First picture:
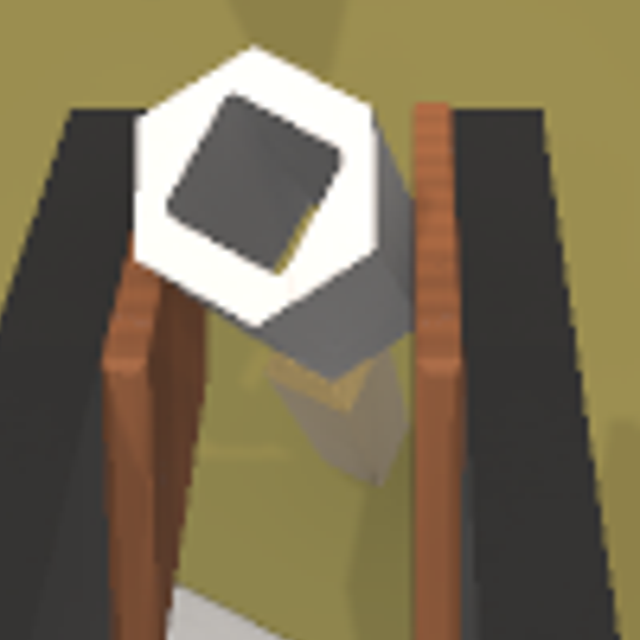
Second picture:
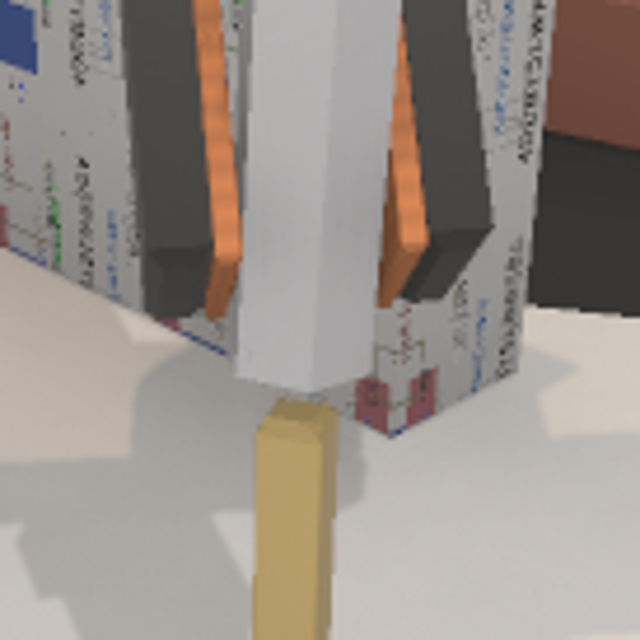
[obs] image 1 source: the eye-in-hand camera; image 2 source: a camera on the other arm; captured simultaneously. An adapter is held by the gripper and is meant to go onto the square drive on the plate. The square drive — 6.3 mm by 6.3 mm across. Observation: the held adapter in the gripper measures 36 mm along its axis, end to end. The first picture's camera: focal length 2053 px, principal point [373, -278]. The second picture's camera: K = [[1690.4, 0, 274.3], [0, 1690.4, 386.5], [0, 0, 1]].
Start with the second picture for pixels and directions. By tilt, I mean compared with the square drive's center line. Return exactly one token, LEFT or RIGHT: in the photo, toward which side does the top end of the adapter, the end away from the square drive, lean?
RIGHT

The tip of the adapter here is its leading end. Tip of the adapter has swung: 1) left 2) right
1

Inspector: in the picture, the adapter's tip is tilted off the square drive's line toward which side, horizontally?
Left

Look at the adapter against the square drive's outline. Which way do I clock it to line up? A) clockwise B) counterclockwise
B

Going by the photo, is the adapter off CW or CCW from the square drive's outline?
It's off 3° CW.

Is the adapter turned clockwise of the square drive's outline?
Yes.

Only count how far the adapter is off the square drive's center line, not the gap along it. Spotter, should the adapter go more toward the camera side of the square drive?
No

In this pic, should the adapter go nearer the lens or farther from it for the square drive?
Farther

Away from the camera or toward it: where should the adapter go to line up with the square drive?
Away from it

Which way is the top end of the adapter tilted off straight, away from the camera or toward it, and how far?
Away from the camera, 4 degrees

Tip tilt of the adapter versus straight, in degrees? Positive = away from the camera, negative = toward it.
-4°
